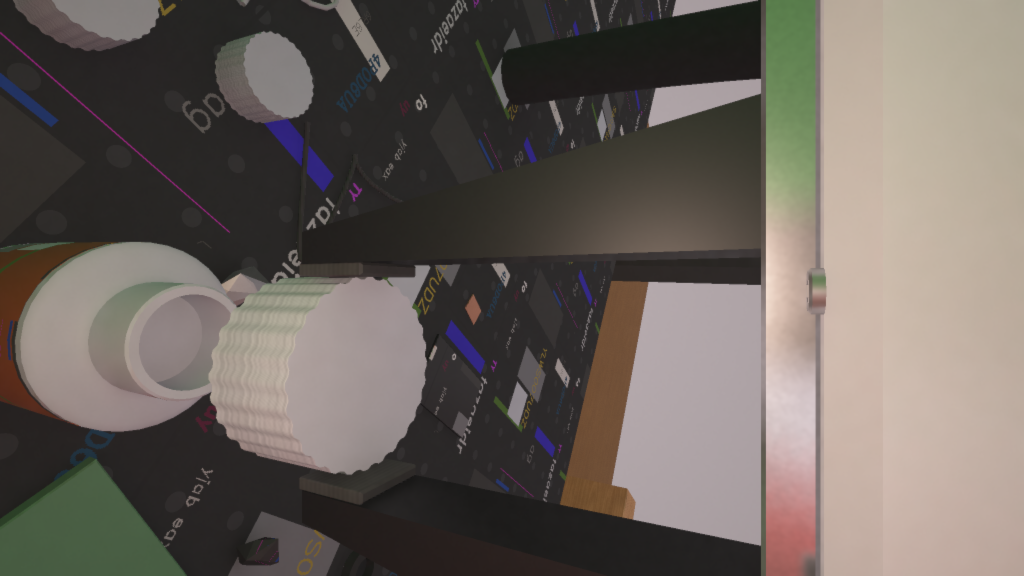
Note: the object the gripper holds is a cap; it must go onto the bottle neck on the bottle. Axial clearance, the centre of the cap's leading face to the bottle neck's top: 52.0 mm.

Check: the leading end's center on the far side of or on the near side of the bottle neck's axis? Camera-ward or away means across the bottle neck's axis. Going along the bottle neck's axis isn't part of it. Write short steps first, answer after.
Leading end at (296, 365), bottle neck at (192, 342)
Gap along the axis ≈ 52.0 mm
Pushed straight on, it lands at (162, 345)
Its miss has a component of 28.3 px to the near side
Scale that way ≈ 3.7 px/mm
Offset = 28.3 / 3.7 = 7.6 mm
Answer: near side

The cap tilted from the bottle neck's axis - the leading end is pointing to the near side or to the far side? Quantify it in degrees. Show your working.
Leading end at (296, 365)
20 mm back along its center line: (364, 372)
If it were straight, that would be at (364, 375)
The difference has a component of 0.9 px to the near side
At about 3.38 px/mm, that's 0.9 / 3.38 = 0.3 mm
Its back end leans asin(0.3 / 20) = 1° that way, so its leading end points to the far side
Answer: far side, 1°

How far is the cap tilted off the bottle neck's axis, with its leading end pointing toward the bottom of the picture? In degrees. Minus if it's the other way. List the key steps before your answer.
Leading end at (296, 365)
20 mm back along its center line: (364, 372)
If it were straight, that would be at (364, 375)
The difference has a component of 3.2 px toward the top of the picture
At about 5.0 px/mm, that's 3.2 / 5.0 = 0.6 mm
Its back end leans asin(0.6 / 20) = 2° that way, so its leading end points toward the bottom of the picture
Answer: +2

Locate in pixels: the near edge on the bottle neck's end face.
(131, 333)

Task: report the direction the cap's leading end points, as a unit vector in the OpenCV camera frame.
[-0.89, 0.00, 0.45]

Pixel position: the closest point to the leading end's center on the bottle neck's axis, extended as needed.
(324, 360)
